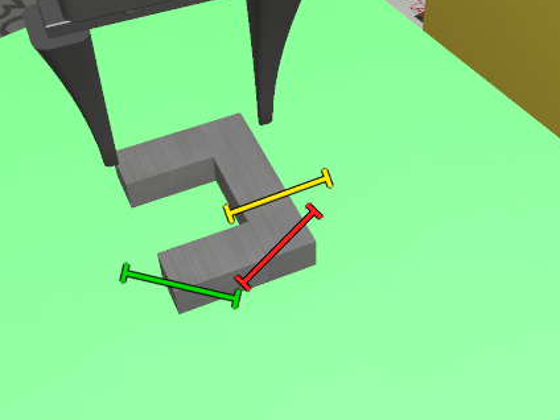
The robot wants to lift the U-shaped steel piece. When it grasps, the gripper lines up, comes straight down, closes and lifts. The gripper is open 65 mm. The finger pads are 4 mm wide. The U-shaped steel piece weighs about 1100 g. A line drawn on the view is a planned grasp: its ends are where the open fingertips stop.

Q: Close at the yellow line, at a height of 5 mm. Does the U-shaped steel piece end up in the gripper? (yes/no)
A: yes
